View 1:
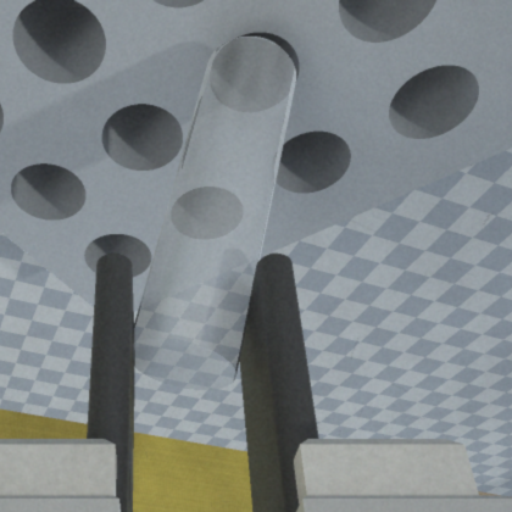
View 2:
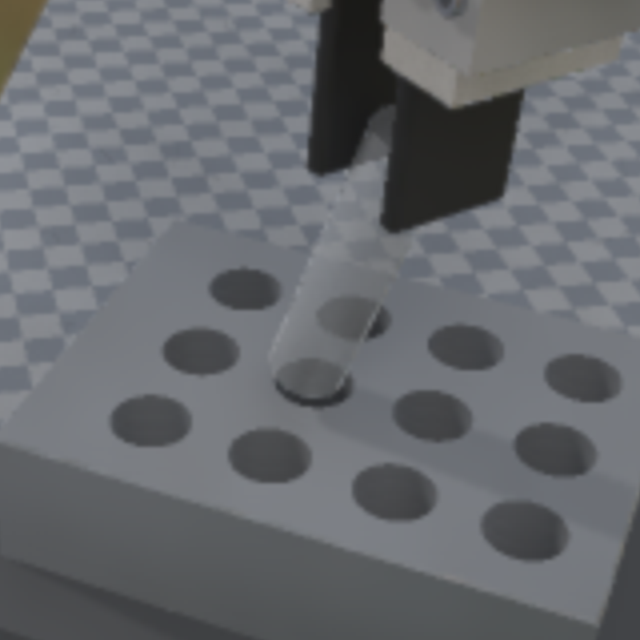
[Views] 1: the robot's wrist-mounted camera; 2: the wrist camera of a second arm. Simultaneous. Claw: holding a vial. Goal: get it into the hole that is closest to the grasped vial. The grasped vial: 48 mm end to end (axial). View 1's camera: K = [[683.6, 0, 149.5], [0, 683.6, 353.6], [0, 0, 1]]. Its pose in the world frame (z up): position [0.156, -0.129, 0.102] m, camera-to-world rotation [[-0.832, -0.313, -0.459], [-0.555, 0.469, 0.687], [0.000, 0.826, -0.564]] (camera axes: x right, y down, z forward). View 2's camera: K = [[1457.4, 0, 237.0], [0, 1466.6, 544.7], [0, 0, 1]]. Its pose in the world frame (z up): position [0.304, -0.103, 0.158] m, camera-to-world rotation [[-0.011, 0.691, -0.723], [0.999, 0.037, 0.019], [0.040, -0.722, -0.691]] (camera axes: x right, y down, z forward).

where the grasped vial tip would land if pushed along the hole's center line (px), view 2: (302, 392)
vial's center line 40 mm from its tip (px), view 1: (194, 308)
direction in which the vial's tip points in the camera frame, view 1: [0.23, -0.88, 0.42]

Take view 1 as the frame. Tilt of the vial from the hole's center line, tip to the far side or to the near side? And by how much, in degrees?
near side, 5°

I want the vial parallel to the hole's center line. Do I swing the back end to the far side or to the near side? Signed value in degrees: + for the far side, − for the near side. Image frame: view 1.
-5
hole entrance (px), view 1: (254, 74)
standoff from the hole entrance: 4.0 mm
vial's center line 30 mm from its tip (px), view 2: (369, 231)
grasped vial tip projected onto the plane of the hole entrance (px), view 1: (249, 54)
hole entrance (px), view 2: (314, 382)
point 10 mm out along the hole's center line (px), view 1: (260, 116)

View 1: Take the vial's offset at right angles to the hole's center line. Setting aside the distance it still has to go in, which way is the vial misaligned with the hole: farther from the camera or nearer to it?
Nearer

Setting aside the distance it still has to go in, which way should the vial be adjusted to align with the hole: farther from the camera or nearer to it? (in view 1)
Farther

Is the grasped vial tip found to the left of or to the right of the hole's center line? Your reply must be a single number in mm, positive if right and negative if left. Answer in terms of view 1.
-0.2
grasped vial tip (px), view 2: (304, 372)
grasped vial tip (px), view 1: (252, 71)
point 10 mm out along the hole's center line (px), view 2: (319, 333)
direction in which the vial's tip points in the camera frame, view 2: [-0.29, 0.61, 0.74]

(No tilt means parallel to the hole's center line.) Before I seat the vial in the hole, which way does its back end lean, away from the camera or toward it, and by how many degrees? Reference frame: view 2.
Toward the camera, by 5 degrees.

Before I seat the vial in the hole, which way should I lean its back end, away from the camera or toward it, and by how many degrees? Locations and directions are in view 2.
Away from the camera, by 5 degrees.
